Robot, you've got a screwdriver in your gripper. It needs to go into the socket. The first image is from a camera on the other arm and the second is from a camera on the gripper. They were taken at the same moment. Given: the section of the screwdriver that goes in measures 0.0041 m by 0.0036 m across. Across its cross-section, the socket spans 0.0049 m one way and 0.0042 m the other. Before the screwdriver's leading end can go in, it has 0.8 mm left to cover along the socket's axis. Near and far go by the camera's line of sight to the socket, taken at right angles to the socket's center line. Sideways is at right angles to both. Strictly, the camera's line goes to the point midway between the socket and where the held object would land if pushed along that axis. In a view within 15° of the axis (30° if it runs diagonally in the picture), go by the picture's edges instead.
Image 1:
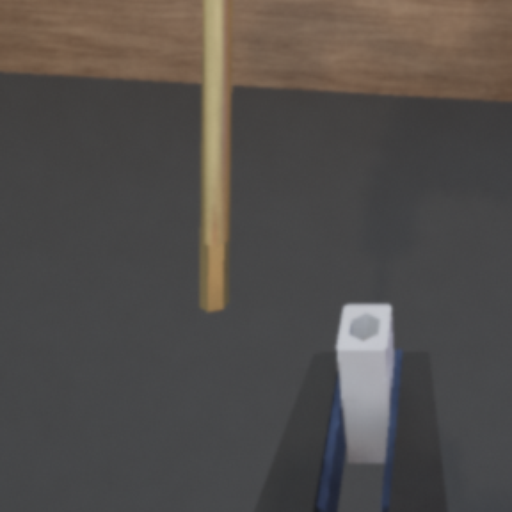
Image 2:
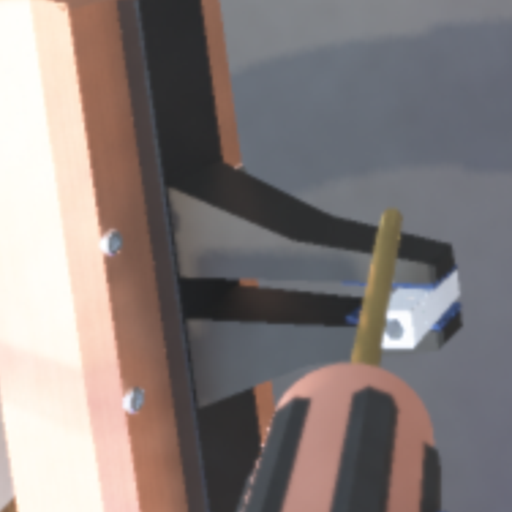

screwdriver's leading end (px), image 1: (214, 306)
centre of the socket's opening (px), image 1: (364, 326)
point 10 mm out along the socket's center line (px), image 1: (360, 274)
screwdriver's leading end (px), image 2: (392, 217)
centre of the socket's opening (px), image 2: (394, 329)
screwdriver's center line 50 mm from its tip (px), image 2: (370, 337)
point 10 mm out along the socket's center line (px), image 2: (371, 353)
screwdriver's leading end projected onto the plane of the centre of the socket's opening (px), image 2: (393, 215)
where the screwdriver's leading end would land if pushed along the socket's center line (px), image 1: (215, 310)
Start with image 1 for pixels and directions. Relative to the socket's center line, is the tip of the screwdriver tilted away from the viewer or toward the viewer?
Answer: toward
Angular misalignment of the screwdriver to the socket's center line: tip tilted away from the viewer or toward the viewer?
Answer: toward
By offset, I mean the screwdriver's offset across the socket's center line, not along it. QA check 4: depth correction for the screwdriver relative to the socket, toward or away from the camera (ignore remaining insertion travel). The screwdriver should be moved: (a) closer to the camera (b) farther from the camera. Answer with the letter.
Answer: a
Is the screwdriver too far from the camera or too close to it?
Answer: Too far from the camera, by 9.7 mm.
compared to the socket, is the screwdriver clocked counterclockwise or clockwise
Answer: clockwise
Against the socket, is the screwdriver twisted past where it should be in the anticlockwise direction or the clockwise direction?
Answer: clockwise
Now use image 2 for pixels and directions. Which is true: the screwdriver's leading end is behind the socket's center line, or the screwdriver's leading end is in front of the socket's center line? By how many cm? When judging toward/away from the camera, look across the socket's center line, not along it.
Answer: in front, 1.65 cm
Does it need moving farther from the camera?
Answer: Yes.
